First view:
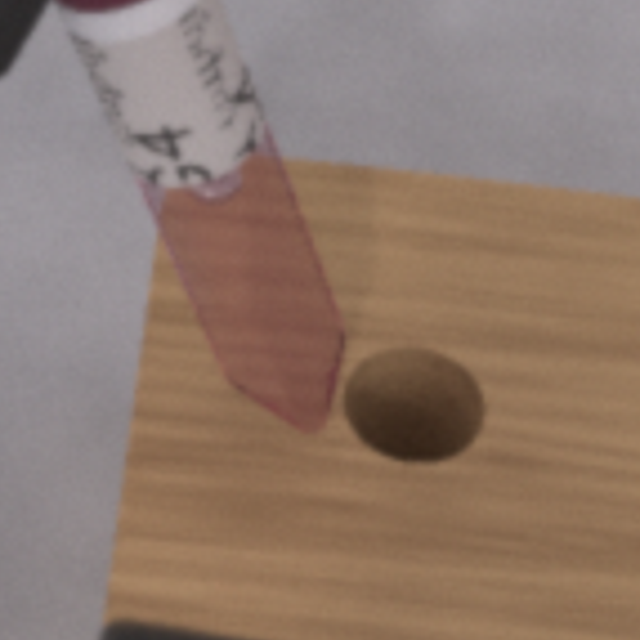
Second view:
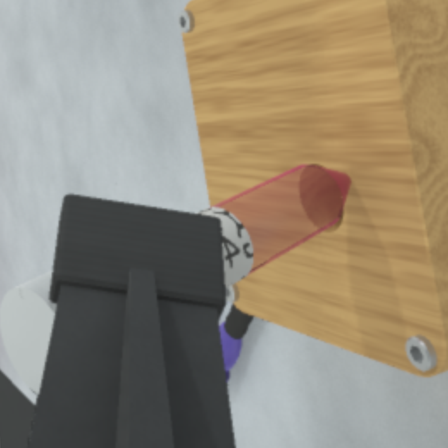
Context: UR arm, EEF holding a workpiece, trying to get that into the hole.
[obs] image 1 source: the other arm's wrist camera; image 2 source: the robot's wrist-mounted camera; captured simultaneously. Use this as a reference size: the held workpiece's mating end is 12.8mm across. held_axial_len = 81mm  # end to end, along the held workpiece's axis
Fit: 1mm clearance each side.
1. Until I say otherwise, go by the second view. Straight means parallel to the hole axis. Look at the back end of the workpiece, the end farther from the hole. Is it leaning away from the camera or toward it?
Toward it
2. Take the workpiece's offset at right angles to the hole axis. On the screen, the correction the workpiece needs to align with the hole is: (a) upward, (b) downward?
(b) downward
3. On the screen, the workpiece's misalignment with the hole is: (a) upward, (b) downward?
(a) upward
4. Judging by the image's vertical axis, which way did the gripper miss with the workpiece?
Up
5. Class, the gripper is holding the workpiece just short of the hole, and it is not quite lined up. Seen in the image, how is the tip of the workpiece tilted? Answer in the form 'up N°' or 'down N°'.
up 8°
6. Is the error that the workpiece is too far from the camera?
No
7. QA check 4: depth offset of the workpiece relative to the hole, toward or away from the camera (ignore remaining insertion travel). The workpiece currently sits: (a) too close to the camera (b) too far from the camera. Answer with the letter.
a
